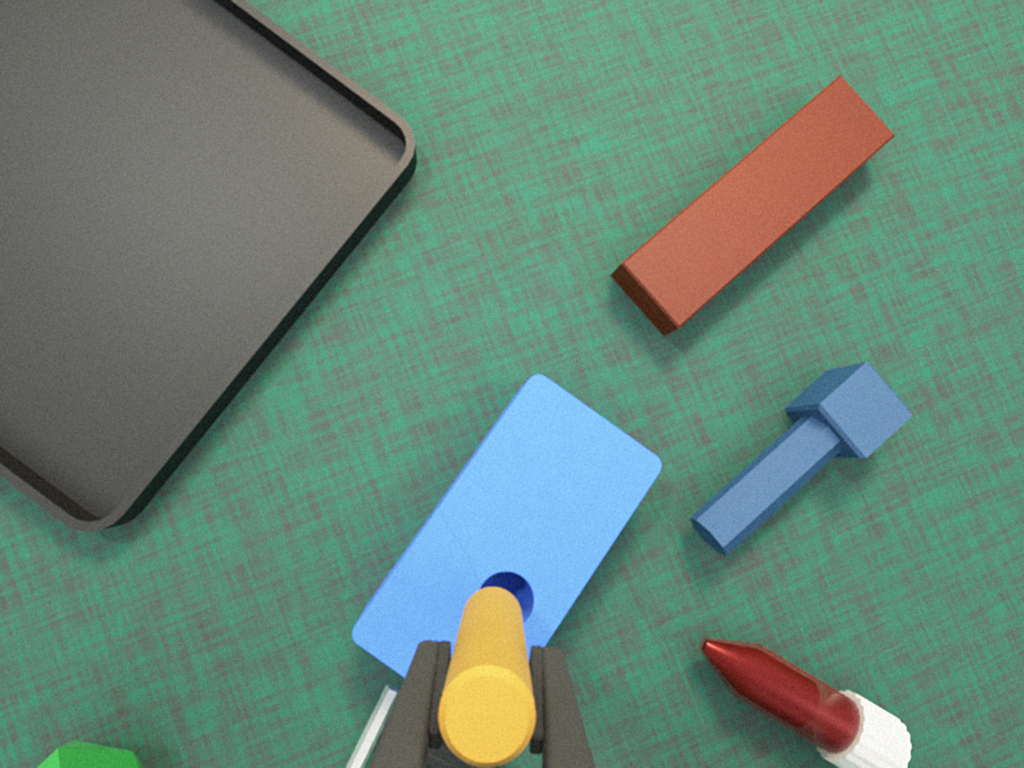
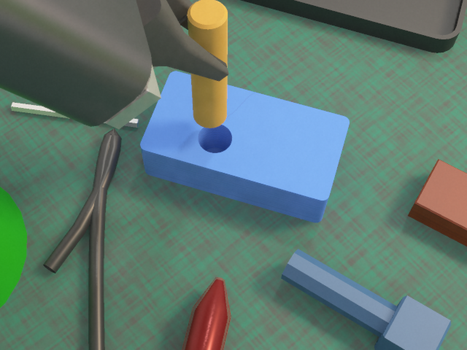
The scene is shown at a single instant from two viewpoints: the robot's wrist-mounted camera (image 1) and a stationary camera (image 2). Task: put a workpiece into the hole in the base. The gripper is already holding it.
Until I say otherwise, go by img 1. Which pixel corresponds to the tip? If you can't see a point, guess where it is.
(492, 616)
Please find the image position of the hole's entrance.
(505, 600)
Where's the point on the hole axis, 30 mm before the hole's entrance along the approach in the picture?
(517, 633)
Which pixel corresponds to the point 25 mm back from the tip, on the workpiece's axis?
(490, 646)
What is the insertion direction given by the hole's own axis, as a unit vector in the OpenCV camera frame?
[-0.08, 0.10, 0.99]
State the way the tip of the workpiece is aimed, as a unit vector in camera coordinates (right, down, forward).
[0.00, 0.12, 0.99]
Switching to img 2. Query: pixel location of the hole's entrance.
(215, 138)
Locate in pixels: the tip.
(210, 115)
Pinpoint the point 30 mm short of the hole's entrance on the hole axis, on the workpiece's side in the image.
(214, 99)
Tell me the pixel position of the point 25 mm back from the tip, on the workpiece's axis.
(209, 77)
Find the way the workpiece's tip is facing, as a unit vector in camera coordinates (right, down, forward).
[-0.01, 0.52, 0.85]
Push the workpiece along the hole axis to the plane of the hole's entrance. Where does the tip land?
(210, 130)
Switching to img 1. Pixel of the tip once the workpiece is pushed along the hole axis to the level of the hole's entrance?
(489, 604)
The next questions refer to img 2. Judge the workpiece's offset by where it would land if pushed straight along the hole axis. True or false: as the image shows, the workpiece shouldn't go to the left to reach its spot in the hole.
True
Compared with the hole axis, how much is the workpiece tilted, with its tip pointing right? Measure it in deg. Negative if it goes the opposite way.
0
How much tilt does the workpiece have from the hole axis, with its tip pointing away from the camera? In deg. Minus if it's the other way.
-4
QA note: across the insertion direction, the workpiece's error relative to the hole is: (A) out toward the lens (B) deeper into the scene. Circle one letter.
B
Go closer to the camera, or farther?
Closer.
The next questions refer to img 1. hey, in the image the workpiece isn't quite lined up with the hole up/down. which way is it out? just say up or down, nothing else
down
